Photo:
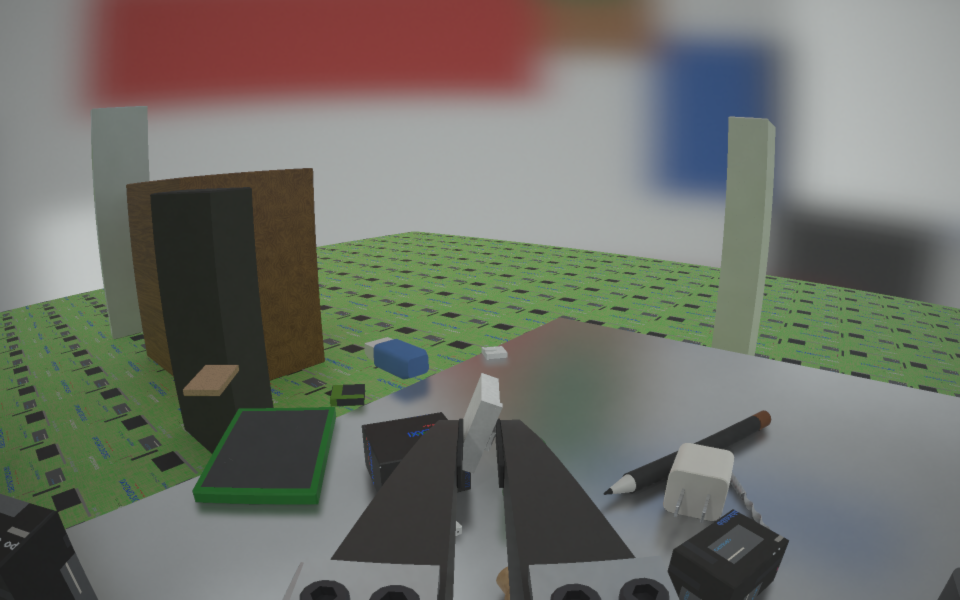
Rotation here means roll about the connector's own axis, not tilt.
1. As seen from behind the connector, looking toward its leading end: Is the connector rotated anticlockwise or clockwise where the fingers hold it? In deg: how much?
Clockwise, 20 deg
